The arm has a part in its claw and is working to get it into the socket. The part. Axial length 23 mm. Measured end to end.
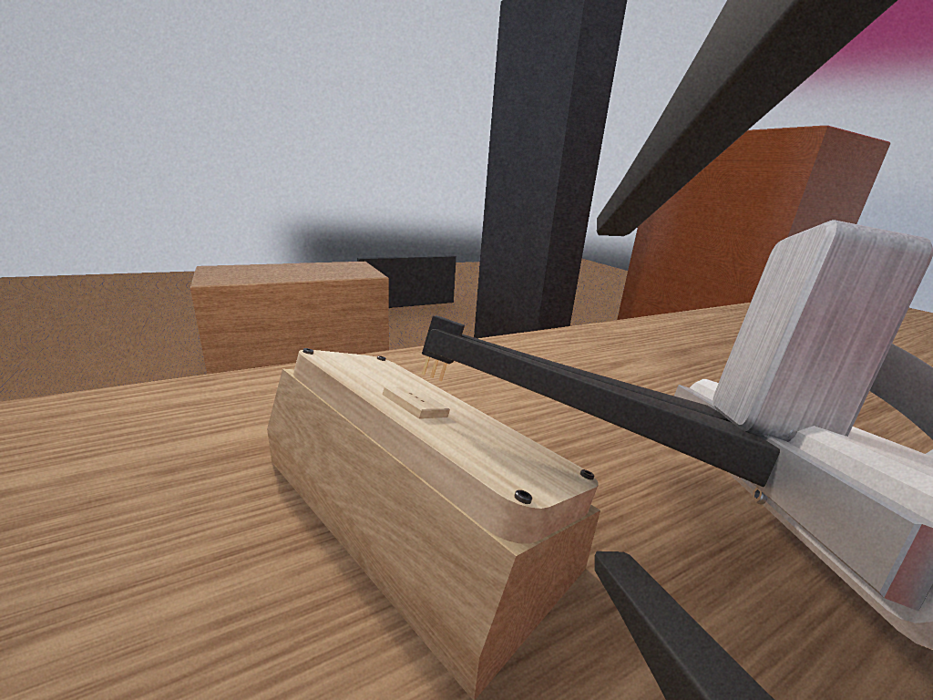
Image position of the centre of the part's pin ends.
(431, 377)

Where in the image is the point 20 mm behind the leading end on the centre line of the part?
(447, 326)

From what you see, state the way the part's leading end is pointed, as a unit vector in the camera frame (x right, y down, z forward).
[-0.30, 0.94, 0.17]

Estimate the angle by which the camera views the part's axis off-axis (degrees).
75.3 deg

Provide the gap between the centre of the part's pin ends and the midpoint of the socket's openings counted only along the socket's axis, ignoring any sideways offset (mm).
9.0 mm

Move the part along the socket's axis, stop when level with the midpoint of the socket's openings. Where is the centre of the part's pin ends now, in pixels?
(424, 399)

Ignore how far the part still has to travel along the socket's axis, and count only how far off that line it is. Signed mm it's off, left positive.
-3.0 mm

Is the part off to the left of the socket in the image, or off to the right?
It's off to the right.

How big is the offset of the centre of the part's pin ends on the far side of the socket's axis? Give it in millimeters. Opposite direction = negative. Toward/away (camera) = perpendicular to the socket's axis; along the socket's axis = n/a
-0.4

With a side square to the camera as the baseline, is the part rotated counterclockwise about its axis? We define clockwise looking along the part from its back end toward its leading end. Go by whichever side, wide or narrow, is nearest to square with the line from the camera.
No

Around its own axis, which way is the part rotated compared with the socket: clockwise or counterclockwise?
Counterclockwise

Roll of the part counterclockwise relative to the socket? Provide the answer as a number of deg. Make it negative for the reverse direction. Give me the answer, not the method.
28.6

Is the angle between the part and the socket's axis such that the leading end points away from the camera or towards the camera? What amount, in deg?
Away, 1.9 deg

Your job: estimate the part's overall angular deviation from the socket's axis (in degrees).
1.9 deg

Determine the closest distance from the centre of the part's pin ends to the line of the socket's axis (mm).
3.0 mm
